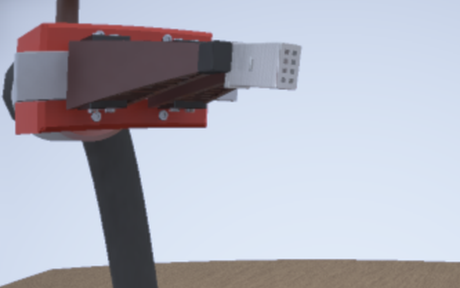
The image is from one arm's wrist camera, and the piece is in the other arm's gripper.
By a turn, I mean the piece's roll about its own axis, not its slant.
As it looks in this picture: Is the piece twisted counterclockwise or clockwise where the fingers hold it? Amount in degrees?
0°
